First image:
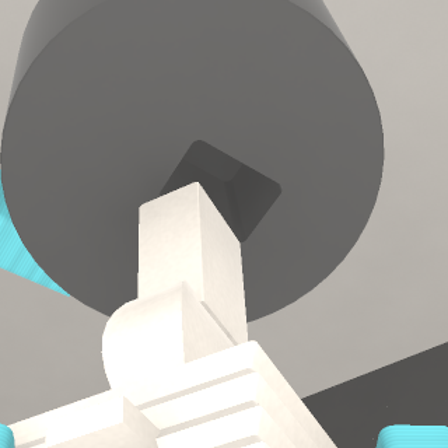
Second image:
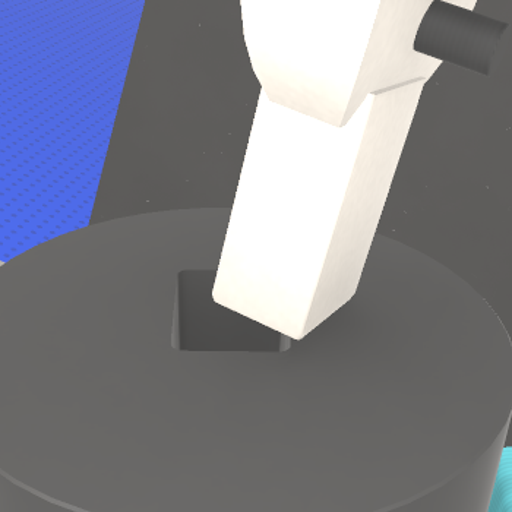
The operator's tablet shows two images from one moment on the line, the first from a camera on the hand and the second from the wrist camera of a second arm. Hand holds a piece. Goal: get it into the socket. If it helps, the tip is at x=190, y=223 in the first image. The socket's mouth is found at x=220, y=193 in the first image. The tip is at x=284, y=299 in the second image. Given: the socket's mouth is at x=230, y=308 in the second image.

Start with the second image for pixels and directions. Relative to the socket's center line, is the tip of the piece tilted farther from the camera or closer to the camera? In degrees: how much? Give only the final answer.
5° closer
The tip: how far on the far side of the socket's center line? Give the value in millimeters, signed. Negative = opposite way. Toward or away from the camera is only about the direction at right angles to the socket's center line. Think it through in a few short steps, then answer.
The second image: tip at x=284, y=299, socket at x=230, y=308
The first image: tip at x=190, y=223, socket at x=220, y=193
Let g be the gap along the axis, d the offset away from the second image's camera, and s the offset to the right in the second image
s ≈ 5.3 mm
In the second image it looks 0.9 mm out along the axis: 0.85 g + 0.52 d - 0.02 s = 0.9
In the first image it looks -5.0 mm across the axis (right is positive): 0.7 d - 0.72 s = -5.0
Solving: g = 2.2 mm, d = -1.7 mm
Answer: -1.7
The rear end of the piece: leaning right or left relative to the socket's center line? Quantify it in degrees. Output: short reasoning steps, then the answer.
Tip at x=284, y=299
20 mm back along its center line: x=343, y=95
If it were straight, that would be at x=296, y=94
The difference has a component of 48.6 px right
At about 11.74 px/mm, that's 48.6 / 11.74 = 4.1 mm
Its rear end leans asin(4.1 / 20) = 12° that way, so its tip points left
Answer: 12° right
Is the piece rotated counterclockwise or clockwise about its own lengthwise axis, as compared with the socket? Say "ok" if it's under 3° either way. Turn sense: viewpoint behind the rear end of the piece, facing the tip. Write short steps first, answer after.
Across its tip, its midline runs from x=244, y=281 to x=326, y=318
Matched to the socket, that would run from x=239, y=290 to x=329, y=308
So it's rolled about 29° clockwise
Answer: Clockwise
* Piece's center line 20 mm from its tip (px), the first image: x=194, y=328
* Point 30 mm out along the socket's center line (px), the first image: x=245, y=316
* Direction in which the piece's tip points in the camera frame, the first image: [-0.05, -0.80, 0.60]
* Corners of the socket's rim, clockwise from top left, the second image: x=177, y=269, x=283, y=271, x=291, y=351, x=169, y=350
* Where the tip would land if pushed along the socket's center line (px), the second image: x=283, y=319
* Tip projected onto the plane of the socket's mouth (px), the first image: x=189, y=215
